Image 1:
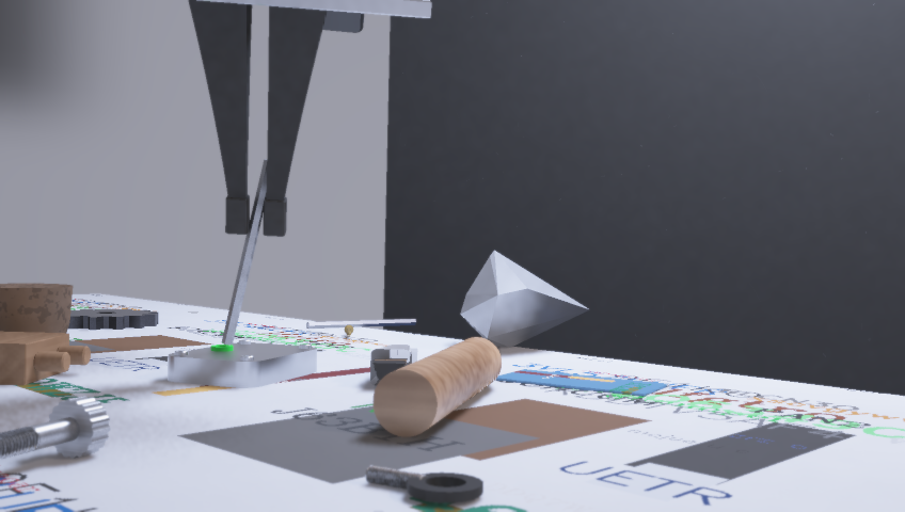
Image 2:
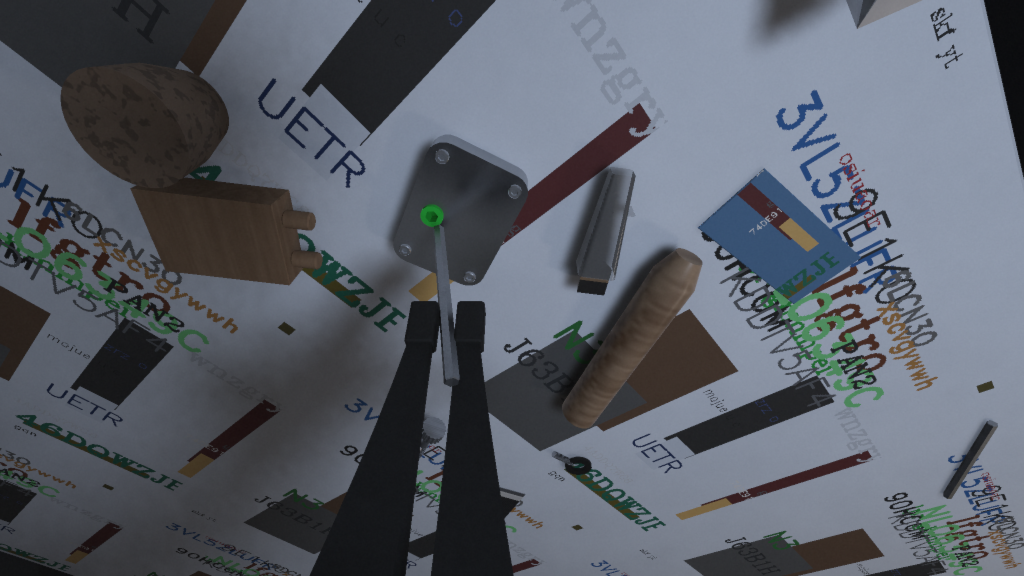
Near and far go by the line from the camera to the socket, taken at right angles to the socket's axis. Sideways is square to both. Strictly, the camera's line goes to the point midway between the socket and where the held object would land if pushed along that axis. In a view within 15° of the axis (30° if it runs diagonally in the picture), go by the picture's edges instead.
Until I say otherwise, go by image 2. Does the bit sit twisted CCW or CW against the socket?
It sits twisted 10° CCW.
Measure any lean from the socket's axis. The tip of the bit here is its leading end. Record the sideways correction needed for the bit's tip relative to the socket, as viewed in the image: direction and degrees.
Right, 14°
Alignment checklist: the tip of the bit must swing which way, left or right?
right
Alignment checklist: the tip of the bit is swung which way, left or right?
left
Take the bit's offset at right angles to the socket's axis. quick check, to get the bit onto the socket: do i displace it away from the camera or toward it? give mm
toward the camera, 3.0 mm
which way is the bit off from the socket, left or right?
right
